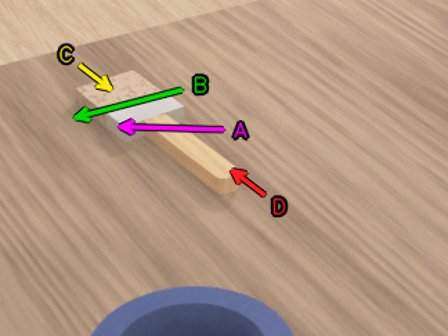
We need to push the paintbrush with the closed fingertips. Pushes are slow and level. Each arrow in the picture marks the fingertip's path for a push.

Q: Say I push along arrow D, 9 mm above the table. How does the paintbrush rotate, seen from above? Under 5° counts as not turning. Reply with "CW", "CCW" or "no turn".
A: no turn
